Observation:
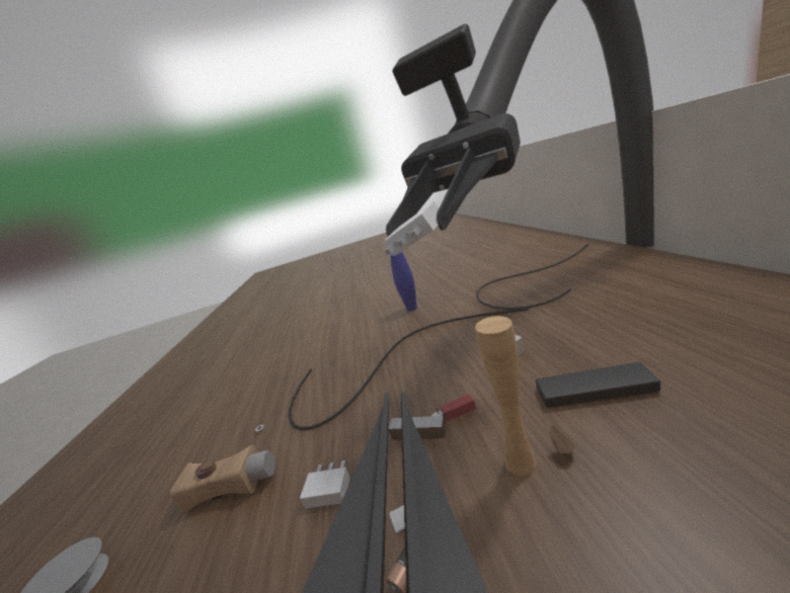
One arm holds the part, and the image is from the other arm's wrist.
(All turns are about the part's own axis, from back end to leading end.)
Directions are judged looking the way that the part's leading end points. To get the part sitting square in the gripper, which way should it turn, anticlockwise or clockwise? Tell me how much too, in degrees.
Anticlockwise, 20.3°

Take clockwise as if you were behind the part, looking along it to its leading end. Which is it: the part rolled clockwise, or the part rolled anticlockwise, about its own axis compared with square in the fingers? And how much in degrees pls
Clockwise, 20.3°

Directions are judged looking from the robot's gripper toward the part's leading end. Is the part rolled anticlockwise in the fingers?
No
